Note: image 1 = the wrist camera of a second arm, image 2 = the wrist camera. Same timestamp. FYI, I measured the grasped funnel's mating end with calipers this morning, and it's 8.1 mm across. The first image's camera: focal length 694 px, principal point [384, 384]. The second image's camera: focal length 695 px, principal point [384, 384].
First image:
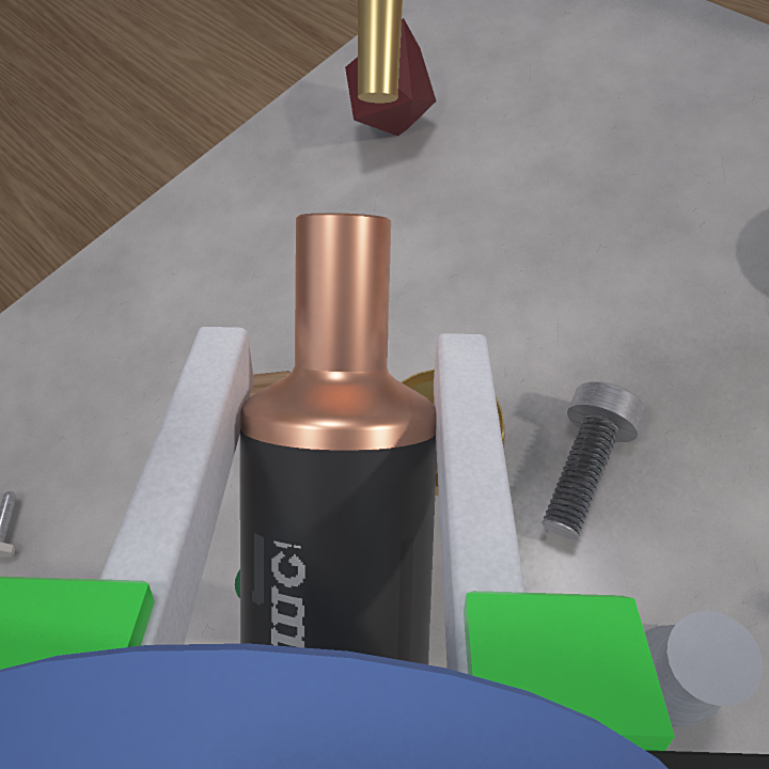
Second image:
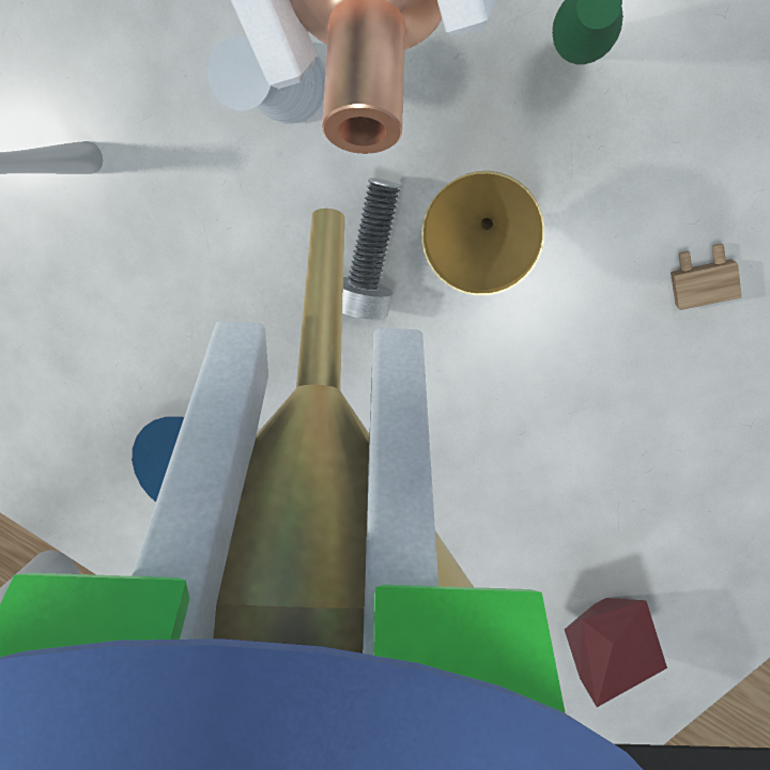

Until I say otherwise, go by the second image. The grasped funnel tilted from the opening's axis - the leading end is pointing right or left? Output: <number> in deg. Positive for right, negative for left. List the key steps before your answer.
Leading end at [328, 216]
50 mm back along its center line: [313, 473]
If it were straight, that would be at [313, 473]
The difference has a component of 0.2 px right
At about 5.7 px/mm, that's 0.2 / 5.7 = 0.0 mm
Its rear end leans asin(0.0 / 50) = 0° that way
So: 0

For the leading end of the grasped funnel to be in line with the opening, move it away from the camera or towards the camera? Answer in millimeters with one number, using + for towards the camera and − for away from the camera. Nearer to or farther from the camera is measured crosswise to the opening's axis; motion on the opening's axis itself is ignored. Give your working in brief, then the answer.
The second image: leading end at [328, 216], opening at [362, 131]
The first image: leading end at [377, 97], opening at [343, 217]
Let g be the gap along the axis, d the offset away from the second image's camera, and s the offset to the right in the second image
s ≈ -5.8 mm
In the second image it looks 15.9 mm out along the axis: 0.82 g + 0.57 d + 0.01 s = 15.9
In the first image it looks 19.2 mm out along the axis: 1.0 g - 0.08 d - 0.05 s = 19.2
Solving: g = 19.0 mm, d = 0.7 mm
So: 0.7

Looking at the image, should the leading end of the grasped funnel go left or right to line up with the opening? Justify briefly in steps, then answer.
Leading end at [328, 216], opening at [362, 131]
Gap along the axis ≈ 19.0 mm
Pushed straight in, it lands at [333, 131]
Its miss has a component of 28.8 px left
Scale that way ≈ 4.98 px/mm
Offset = 28.8 / 4.98 = 5.8 mm
So: right
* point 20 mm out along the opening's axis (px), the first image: [346, 94]
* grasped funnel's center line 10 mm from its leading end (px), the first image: [379, 32]
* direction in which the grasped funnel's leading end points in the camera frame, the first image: [-0.03, 0.99, 0.14]
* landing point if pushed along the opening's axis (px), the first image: [374, 217]

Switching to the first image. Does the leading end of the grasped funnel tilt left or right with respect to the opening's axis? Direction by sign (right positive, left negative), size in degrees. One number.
0
